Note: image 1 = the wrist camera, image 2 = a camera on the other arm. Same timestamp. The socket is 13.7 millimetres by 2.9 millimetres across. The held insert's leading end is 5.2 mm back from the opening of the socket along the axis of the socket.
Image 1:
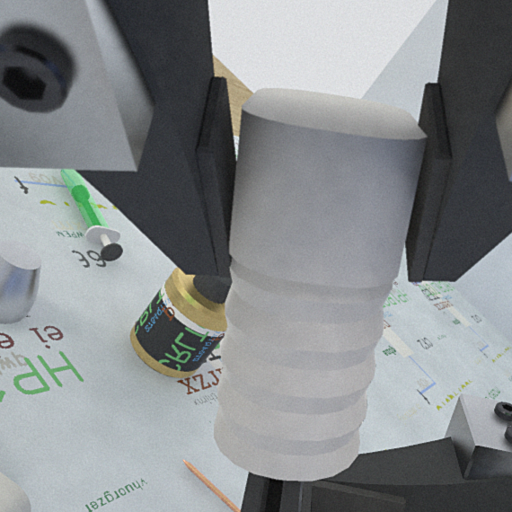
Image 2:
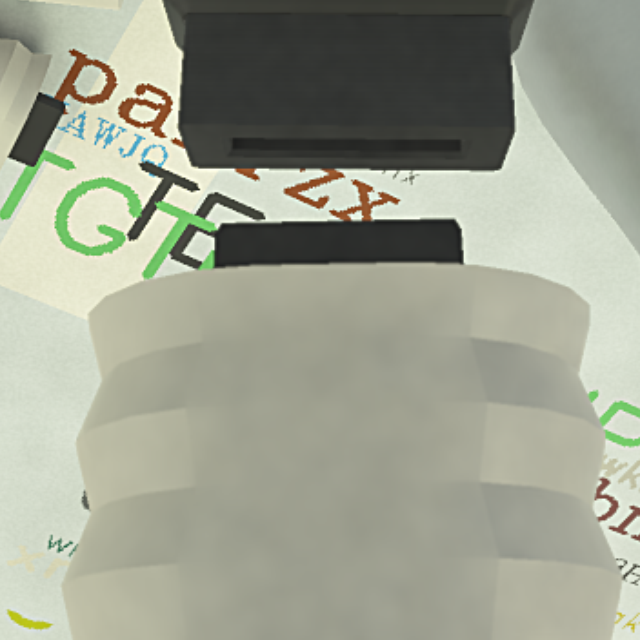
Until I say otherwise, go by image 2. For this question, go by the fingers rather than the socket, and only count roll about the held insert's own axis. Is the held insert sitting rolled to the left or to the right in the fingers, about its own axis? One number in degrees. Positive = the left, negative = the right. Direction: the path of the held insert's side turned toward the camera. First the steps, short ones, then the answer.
Across its leading end, its midline runs from (223, 231) to (453, 226)
Square in the fingers, that would run from (223, 231) to (453, 226)
So it's rolled about 0°
Answer: 0
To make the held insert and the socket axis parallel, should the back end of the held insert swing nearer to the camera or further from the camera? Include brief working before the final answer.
Leading end at (338, 229)
10 mm back along its center line: (340, 412)
If it were straight, that would be at (336, 416)
The difference has a component of 2.8 px nearer to the camera
At about 2.4 px/mm, that's 2.8 / 2.4 = 1.2 mm
Its back end leans asin(1.2 / 10) = 7° that way, so its leading end points further from the camera
Answer: Further
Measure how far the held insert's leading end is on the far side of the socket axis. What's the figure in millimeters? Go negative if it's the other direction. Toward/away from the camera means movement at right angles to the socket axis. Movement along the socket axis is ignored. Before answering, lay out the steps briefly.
Image 2: leading end at (338, 229), socket at (346, 148)
Image 1: leading end at (284, 449), socket at (274, 479)
Let g be the gap along the axis, d the offset away from image 2's camera, and s the offset to the right in image 2
s ≈ -0.4 mm
In image 2 it looks 4.5 mm out along the axis: 0.95 g + 0.31 d = 4.5
In image 1 it looks 1.6 mm across the axis (right is positive): -0.99 d - 0.11 s = 1.6
Solving: g = 5.2 mm, d = -1.6 mm
Answer: -1.6
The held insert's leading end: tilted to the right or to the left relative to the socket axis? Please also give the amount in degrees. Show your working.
Leading end at (338, 229)
10 mm back along its center line: (340, 412)
If it were straight, that would be at (336, 416)
The difference has a component of 4.2 px to the right
At about 19.23 px/mm, that's 4.2 / 19.23 = 0.2 mm
Its back end leans asin(0.2 / 10) = 1° that way, so its leading end points to the left
Answer: Left, 1 deg
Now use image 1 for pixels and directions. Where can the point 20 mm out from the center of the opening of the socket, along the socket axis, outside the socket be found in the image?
(273, 363)
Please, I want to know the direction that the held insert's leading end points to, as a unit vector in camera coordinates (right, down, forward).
[-0.14, 0.91, 0.40]
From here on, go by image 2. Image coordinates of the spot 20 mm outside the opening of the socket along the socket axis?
(343, 516)
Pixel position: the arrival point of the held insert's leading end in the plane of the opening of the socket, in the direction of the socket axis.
(339, 140)
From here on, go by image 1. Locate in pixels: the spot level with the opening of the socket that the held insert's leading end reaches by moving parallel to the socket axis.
(284, 477)
